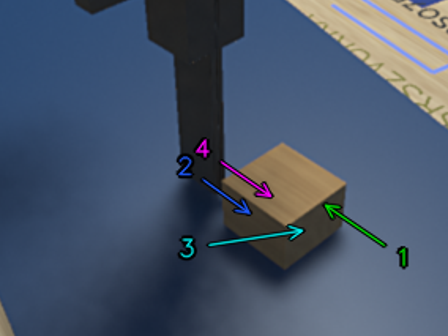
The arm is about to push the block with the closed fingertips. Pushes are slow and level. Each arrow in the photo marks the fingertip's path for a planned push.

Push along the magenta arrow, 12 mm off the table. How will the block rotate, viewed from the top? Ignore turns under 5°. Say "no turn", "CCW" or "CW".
no turn
